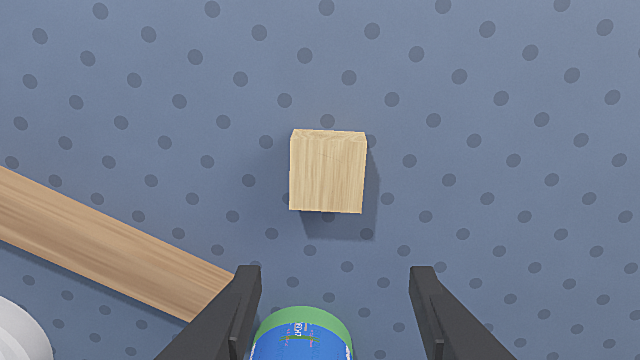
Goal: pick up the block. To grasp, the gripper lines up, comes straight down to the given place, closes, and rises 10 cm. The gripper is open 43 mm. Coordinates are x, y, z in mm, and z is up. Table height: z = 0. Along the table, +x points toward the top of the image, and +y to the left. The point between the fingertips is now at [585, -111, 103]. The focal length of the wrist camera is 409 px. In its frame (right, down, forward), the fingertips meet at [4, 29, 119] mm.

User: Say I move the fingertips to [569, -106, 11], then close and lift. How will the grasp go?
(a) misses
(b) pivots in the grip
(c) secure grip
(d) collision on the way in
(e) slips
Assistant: c

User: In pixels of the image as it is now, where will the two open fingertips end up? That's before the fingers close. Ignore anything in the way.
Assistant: [282, 202] and [365, 202]

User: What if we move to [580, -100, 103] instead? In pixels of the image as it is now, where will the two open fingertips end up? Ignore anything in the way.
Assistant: [224, 292] and [368, 293]

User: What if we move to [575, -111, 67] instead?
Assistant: [277, 246] and [389, 246]
